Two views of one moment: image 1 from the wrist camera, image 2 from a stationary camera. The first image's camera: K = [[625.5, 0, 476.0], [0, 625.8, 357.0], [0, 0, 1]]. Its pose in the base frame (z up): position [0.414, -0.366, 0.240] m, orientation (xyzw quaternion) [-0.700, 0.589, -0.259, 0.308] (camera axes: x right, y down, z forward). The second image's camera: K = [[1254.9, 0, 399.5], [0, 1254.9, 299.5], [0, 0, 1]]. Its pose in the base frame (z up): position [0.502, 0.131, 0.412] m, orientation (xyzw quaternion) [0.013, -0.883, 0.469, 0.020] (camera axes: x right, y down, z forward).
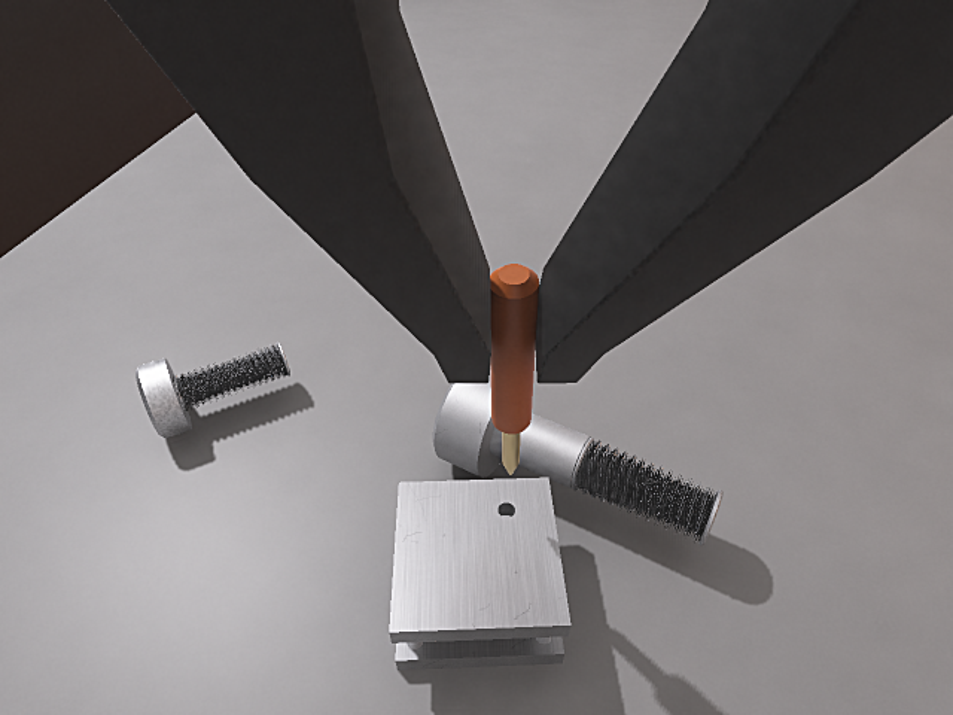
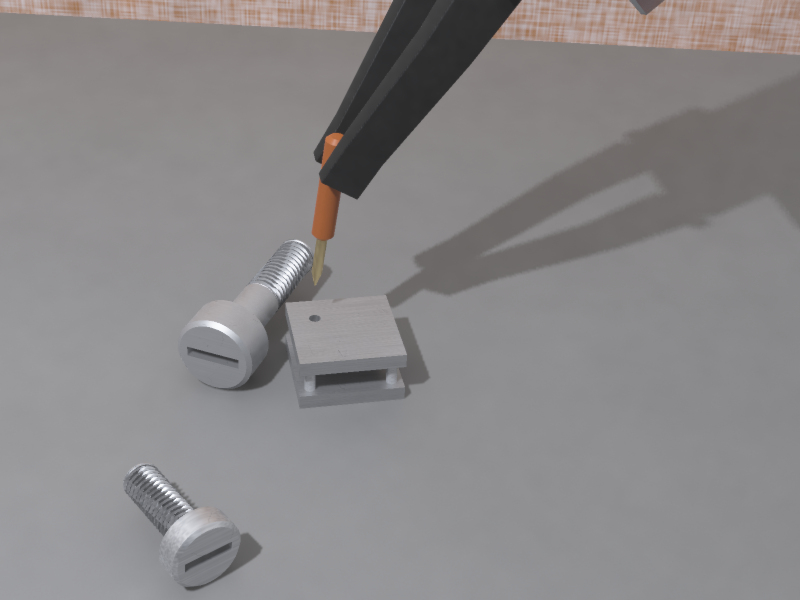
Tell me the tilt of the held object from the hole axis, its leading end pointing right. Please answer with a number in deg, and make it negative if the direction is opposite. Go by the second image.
-7
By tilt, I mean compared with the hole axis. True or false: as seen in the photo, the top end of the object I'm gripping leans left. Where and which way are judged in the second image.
False
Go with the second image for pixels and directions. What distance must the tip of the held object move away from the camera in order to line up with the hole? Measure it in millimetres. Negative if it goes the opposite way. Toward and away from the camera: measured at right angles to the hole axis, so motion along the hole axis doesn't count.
-0.6
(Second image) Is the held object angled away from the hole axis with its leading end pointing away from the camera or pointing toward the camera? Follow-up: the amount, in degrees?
Away, 1 degree
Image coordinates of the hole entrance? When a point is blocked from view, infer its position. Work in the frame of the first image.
[506, 510]
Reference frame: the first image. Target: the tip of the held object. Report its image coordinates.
[510, 474]
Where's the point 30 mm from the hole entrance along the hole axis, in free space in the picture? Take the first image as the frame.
[509, 449]
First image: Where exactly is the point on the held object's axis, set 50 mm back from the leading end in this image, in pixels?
[512, 365]
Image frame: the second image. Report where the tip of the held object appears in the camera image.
[314, 285]
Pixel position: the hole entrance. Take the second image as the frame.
[314, 318]
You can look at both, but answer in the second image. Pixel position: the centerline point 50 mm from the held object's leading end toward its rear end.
[329, 193]
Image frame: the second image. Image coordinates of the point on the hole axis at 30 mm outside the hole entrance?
[315, 264]
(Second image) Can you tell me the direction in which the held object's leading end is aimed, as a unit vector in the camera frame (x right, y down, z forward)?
[-0.16, 0.81, 0.56]
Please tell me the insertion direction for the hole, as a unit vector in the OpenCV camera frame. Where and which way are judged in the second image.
[-0.05, 0.83, 0.56]
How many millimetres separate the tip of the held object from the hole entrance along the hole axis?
18.4 mm
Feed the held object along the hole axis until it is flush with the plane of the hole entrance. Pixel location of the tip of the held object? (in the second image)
[314, 317]
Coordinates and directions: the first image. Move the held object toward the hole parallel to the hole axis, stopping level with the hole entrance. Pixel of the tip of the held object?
[508, 509]
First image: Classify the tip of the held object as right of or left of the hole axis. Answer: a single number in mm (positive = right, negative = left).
0.6
